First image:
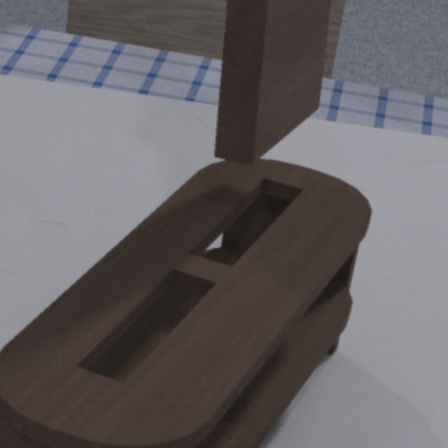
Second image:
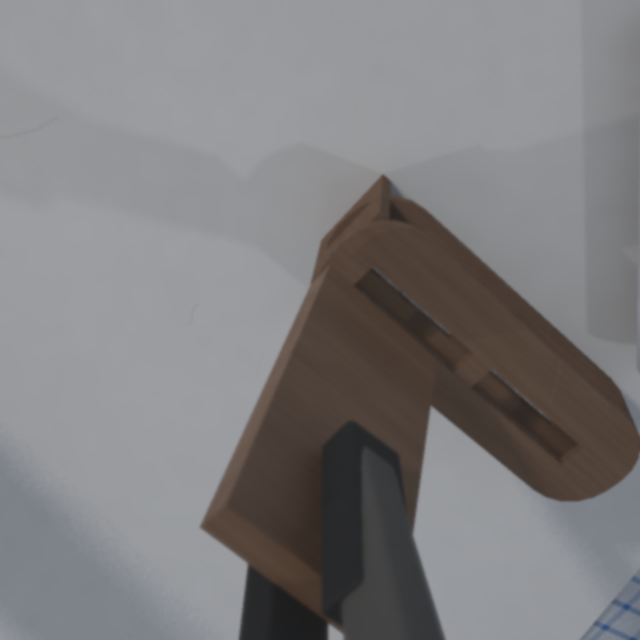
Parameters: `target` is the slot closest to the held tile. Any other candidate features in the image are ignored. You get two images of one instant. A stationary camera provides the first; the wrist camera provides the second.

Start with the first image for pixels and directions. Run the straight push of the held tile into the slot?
Not yet. Swing the held tile's tail end 4° right and 4° closer to the camera, pivoting on its tip. Move the held tile 1 mm left and 11 mm closer to the camera. Then slide it straight in.
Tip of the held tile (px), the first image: (268, 132)
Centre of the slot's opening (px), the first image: (249, 220)
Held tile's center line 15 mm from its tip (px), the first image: (277, 48)
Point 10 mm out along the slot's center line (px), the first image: (257, 167)
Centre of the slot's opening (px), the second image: (414, 321)
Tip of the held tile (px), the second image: (374, 322)
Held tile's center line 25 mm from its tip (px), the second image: (359, 376)
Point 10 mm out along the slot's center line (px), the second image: (414, 339)
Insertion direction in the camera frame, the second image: [0.09, -0.51, 0.85]
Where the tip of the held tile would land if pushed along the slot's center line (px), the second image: (376, 300)
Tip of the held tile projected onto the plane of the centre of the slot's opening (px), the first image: (258, 194)
